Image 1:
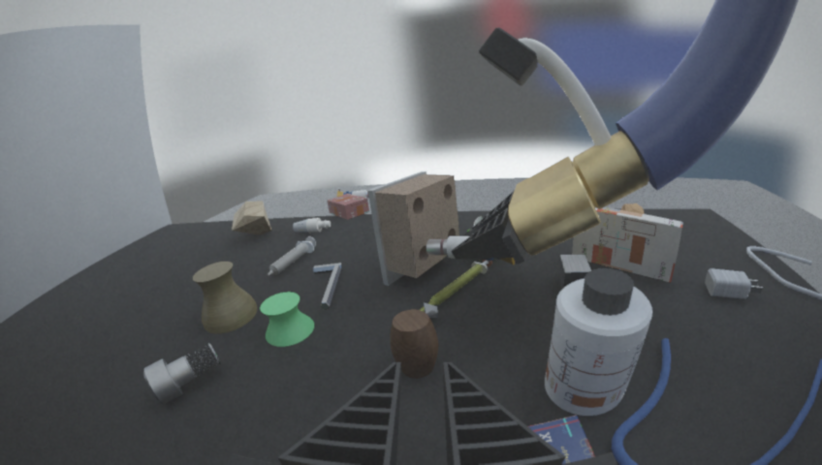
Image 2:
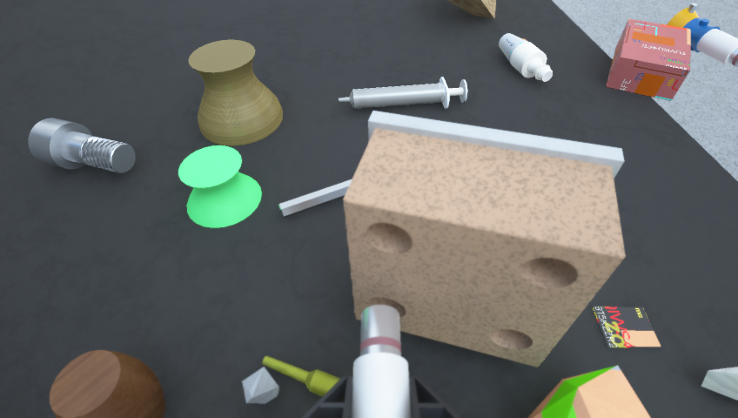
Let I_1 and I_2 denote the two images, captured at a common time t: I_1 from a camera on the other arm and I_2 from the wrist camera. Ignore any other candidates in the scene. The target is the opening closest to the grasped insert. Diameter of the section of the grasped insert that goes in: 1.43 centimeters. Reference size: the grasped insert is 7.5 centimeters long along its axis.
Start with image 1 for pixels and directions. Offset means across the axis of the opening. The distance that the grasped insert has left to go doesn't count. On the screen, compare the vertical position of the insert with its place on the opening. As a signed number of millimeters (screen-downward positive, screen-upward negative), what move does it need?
+6.8 mm
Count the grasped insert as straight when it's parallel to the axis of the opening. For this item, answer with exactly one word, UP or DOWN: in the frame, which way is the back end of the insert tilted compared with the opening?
UP
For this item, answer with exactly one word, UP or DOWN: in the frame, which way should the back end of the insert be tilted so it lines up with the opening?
DOWN
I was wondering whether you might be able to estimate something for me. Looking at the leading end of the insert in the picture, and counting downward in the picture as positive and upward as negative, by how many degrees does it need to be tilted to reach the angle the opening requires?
-10.9°
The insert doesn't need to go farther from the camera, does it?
Yes, it does.
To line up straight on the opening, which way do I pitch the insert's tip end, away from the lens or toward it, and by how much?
Away from the lens, 12.0°
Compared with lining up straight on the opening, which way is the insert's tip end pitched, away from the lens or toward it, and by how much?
Toward the lens, 12.0°
